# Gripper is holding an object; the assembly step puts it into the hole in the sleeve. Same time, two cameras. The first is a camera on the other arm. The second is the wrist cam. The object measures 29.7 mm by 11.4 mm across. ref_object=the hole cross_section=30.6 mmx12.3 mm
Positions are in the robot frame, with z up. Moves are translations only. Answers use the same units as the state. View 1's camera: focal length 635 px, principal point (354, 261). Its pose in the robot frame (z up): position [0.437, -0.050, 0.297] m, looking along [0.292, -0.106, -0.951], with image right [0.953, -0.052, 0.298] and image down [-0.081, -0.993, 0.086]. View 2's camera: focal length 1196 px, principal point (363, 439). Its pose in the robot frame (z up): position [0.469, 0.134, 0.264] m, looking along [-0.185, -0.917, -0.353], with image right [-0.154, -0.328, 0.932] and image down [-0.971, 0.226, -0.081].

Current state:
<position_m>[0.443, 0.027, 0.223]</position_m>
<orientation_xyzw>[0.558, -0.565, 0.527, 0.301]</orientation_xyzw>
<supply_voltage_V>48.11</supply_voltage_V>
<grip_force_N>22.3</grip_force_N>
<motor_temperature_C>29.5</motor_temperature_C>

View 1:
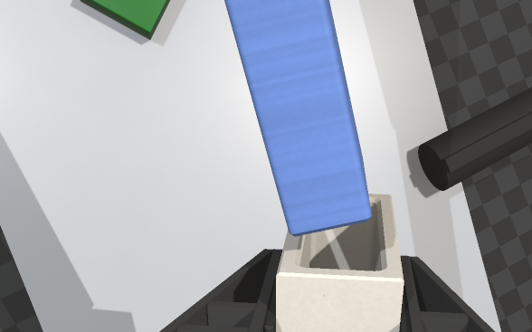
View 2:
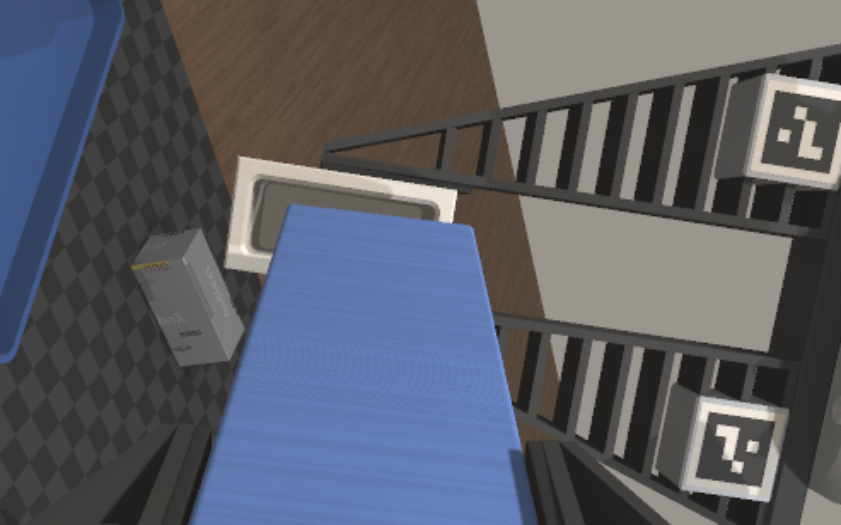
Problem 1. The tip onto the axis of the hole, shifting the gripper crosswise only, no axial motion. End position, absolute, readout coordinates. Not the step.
[0.447, 0.029, 0.218]

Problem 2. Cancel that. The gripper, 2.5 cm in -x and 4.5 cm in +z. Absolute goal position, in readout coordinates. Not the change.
[0.418, 0.027, 0.268]
